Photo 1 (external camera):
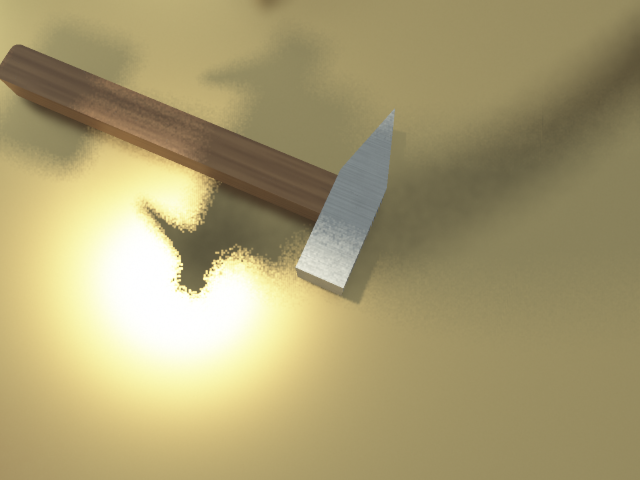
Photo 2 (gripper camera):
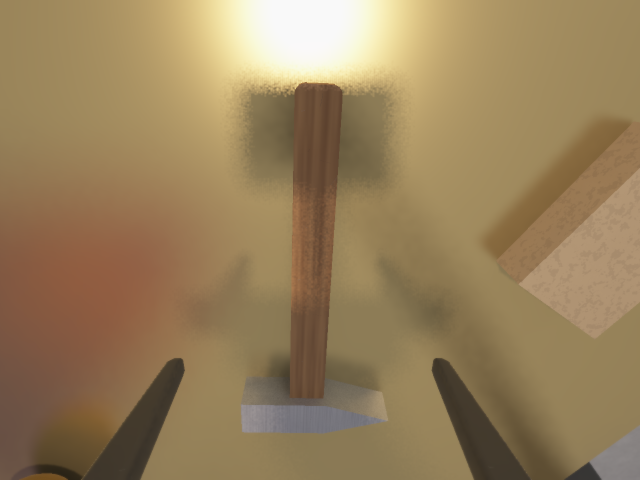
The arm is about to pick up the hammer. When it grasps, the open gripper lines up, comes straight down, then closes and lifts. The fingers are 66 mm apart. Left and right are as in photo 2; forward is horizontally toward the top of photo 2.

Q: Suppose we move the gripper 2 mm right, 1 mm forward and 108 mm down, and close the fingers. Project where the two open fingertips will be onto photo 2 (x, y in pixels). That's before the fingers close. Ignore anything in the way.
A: [249, 216] and [376, 217]

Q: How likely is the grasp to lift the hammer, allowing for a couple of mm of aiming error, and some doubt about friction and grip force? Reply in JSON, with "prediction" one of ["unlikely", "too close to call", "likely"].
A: {"prediction": "unlikely"}

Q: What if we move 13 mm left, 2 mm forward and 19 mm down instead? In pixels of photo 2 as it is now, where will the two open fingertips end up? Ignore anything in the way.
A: [160, 316] and [375, 316]
